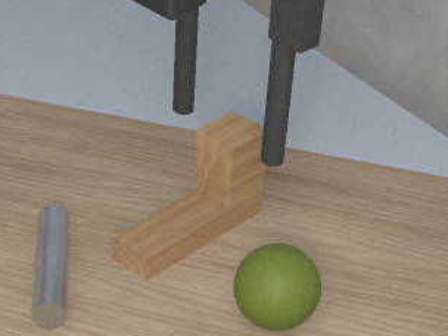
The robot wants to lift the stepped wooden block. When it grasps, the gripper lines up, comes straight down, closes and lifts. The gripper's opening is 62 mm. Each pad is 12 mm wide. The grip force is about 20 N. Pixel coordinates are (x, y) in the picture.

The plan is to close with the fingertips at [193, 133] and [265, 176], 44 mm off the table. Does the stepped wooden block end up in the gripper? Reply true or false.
true
